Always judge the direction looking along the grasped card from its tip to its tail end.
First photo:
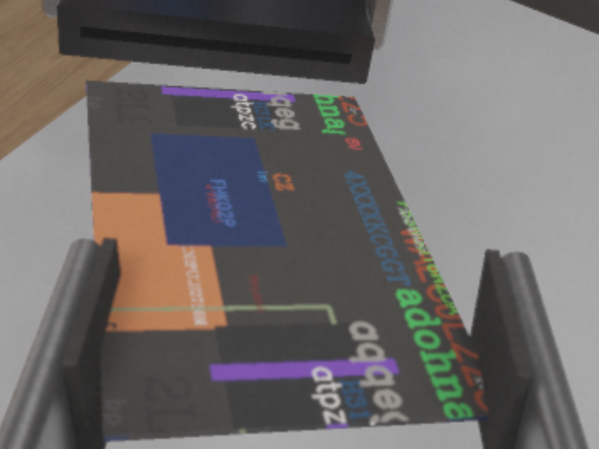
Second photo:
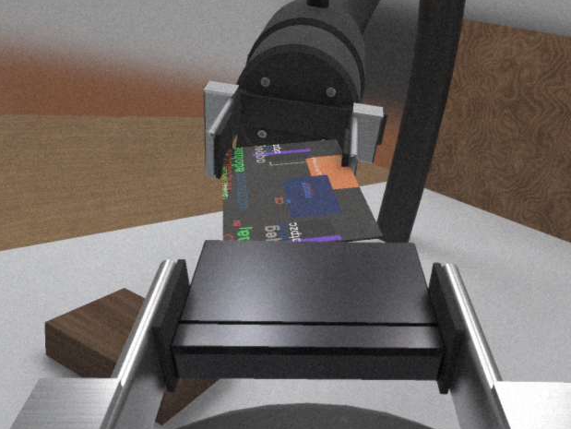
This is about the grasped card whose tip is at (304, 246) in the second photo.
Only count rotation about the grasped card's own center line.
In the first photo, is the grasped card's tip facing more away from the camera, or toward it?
Away
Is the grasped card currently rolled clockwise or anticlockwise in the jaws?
Anticlockwise
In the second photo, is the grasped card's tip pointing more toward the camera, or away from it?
Toward
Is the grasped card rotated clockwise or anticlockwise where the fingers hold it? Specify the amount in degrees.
Anticlockwise, 9°
